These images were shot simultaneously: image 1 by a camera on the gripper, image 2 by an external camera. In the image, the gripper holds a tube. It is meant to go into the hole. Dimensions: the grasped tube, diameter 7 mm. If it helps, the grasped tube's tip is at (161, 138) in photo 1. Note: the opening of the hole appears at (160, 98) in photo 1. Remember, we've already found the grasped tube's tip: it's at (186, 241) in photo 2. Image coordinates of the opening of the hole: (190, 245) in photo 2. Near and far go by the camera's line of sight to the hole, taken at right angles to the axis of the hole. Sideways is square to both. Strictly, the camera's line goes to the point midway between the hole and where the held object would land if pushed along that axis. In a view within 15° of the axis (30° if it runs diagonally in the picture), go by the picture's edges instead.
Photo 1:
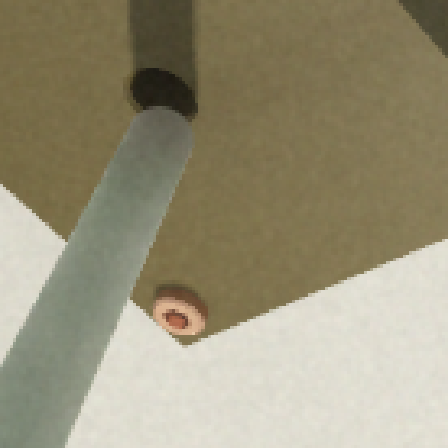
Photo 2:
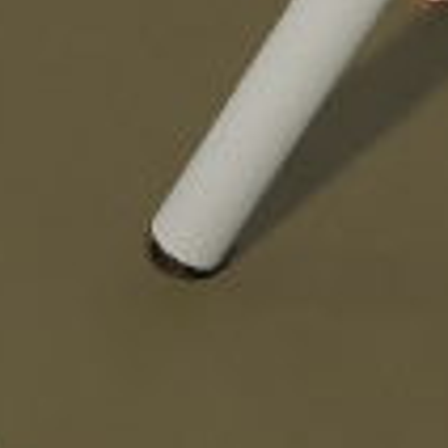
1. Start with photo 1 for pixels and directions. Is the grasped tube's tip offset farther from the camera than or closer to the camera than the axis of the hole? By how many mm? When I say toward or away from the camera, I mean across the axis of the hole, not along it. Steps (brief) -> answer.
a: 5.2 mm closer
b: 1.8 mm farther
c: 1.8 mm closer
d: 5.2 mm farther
Photo 1: tip at (161, 138), hole at (160, 98)
Photo 2: tip at (186, 241), hole at (190, 245)
Let g be the gap along the axis, d the offset away from photo 1's camera, and s the offset to the right in photo 1
s ≈ 2.0 mm
In photo 1 it looks 3.8 mm out along the axis: 0.73 g + 0.69 d = 3.8
In photo 2 it looks 0.3 mm out along the axis: 0.65 g - 0.42 d - 0.63 s = 0.3
Solving: g = 3.5 mm, d = 1.8 mm
=> b
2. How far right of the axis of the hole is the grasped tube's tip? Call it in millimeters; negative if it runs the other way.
2.0
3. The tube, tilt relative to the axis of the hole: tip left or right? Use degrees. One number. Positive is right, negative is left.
0
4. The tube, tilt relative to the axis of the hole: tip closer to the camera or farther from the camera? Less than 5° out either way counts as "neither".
Farther
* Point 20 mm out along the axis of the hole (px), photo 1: (95, 225)
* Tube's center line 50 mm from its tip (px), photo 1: (69, 329)
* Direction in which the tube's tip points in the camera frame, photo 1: [0.00, -0.50, 0.86]
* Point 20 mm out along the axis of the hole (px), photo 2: (206, 97)
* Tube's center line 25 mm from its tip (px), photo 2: (317, 35)
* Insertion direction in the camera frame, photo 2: [-0.01, 0.75, 0.66]
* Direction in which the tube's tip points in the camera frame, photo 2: [-0.42, 0.79, 0.45]
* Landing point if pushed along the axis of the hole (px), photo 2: (183, 266)
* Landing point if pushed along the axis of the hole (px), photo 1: (172, 116)
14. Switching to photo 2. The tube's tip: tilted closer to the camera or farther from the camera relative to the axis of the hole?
Closer
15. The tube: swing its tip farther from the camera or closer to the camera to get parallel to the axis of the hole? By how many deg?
Farther, 16°
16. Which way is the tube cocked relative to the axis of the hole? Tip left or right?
Left
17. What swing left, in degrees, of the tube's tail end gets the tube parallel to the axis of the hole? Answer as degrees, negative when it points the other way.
22
